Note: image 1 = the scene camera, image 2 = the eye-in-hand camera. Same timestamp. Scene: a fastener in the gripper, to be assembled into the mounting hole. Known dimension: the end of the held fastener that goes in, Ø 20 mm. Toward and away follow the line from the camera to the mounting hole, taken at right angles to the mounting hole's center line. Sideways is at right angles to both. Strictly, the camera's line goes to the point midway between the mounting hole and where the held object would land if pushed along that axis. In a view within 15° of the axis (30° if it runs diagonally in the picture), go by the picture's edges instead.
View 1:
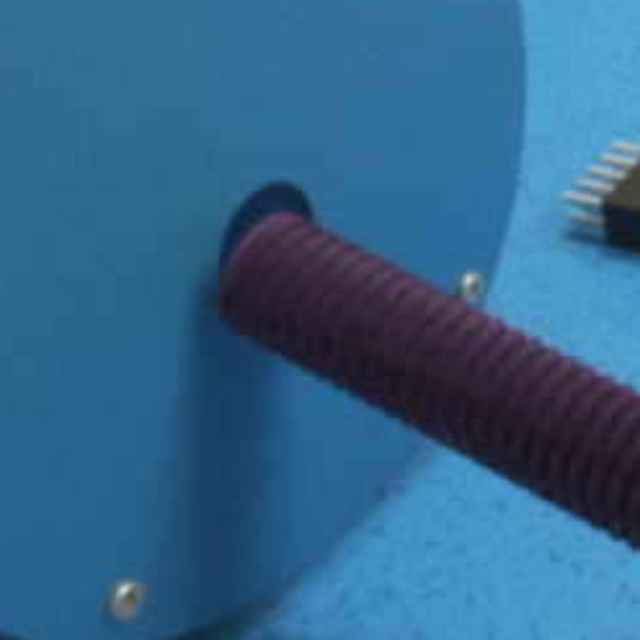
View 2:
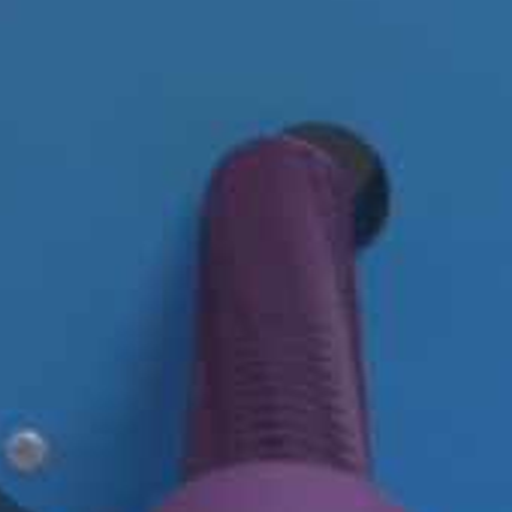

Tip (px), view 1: (260, 269)
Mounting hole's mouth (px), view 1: (267, 245)
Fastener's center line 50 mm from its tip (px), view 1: (528, 411)
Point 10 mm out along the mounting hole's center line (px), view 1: (316, 261)
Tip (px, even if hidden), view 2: (275, 201)
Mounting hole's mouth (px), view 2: (315, 197)
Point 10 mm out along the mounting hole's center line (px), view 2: (316, 212)
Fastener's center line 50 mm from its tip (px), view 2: (276, 384)
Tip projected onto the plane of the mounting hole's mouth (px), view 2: (275, 196)
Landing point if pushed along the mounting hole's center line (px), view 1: (242, 264)
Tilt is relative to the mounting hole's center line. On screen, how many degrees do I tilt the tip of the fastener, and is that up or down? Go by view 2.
12°, down
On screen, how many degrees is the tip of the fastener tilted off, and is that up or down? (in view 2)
12°, up
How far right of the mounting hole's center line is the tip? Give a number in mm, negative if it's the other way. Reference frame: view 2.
-5
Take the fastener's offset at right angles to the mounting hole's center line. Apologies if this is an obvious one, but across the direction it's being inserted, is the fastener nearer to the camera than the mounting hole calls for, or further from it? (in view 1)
nearer
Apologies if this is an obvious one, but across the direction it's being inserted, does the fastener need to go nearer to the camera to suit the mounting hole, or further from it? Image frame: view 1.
further
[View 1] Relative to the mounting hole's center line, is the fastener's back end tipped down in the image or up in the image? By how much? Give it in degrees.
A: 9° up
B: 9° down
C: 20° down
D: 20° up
B
